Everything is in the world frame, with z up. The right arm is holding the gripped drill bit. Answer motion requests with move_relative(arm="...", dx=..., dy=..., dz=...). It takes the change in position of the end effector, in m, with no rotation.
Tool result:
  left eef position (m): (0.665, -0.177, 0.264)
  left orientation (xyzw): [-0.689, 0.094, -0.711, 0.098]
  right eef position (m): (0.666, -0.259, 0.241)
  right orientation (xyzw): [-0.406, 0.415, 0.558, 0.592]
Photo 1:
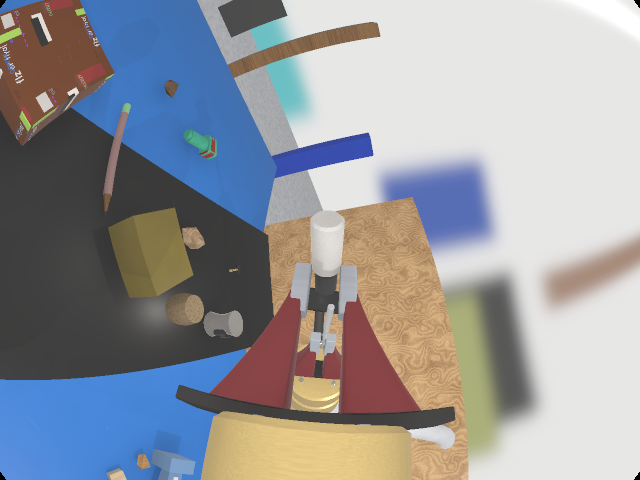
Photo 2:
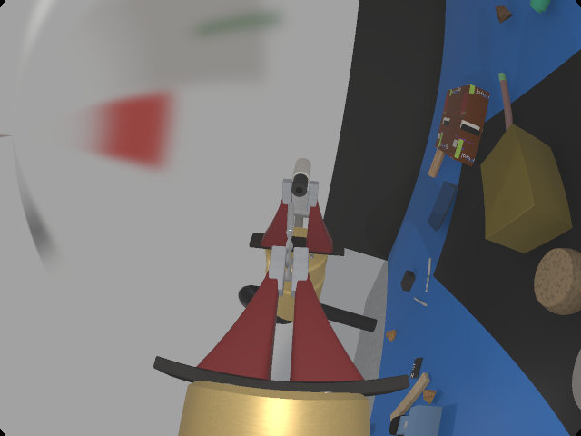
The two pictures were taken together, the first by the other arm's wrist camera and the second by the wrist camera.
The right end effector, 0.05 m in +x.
move_relative(arm="right", dx=0.050, dy=0.000, dz=0.000)
